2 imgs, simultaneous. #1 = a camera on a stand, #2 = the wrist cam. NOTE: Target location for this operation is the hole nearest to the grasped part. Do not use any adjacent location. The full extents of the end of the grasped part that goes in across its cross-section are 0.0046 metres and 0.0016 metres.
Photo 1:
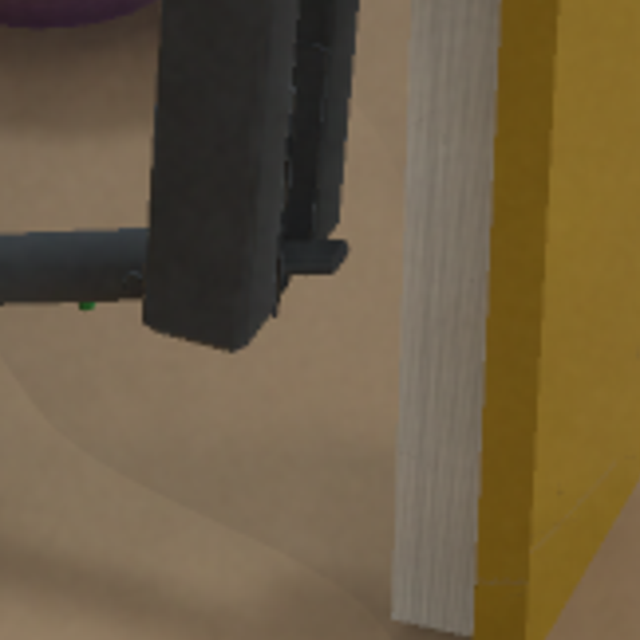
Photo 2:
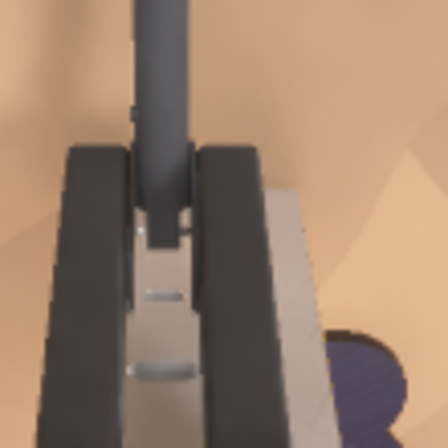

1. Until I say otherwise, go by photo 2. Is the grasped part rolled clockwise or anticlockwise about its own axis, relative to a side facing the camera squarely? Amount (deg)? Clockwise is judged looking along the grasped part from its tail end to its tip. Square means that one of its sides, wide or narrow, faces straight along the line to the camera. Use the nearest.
Can't tell exactly from this view: probably between 36 degrees clockwise and 11 degrees anticlockwise. I'd look again from closer, or from another side.
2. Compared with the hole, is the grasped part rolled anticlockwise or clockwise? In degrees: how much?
Unclear from this view: somewhere between 18 degrees clockwise and 10 degrees anticlockwise. I'd look again from closer, or from another side.
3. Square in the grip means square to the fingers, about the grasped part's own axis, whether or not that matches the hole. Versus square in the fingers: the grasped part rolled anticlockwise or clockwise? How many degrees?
Unclear from this view: somewhere between 9 degrees clockwise and 19 degrees anticlockwise. A closer look or another angle would help.
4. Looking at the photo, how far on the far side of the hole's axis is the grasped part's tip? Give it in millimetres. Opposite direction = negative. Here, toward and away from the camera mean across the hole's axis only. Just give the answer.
-2.2
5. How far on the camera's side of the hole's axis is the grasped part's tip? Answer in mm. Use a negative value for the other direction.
2.2
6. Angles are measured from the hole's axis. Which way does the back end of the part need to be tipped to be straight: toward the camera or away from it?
The back end needs to be tipped toward the camera.
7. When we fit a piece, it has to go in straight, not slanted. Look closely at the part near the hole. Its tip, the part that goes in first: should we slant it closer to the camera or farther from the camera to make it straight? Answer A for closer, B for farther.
B
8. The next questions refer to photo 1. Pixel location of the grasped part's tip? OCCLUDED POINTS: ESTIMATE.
(339, 256)
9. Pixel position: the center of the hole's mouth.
(442, 298)
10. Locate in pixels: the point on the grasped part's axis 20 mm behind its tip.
(132, 264)
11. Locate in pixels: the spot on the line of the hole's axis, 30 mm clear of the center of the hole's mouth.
(120, 233)
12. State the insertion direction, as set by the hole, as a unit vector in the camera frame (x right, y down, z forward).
[0.92, 0.22, -0.32]
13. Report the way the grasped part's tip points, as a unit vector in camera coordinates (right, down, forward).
[0.89, 0.01, -0.45]
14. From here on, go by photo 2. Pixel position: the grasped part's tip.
(163, 248)
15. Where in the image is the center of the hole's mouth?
(164, 295)
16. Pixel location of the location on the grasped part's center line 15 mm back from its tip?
(162, 138)
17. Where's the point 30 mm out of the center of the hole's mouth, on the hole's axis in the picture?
(164, 101)
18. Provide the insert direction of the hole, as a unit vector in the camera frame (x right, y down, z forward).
[0.00, 0.93, 0.37]
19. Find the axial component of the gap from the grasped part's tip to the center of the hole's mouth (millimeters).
9.4
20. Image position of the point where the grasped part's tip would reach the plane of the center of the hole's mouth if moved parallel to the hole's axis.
(163, 305)
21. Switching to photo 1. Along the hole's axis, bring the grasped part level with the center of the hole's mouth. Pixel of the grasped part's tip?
(442, 277)
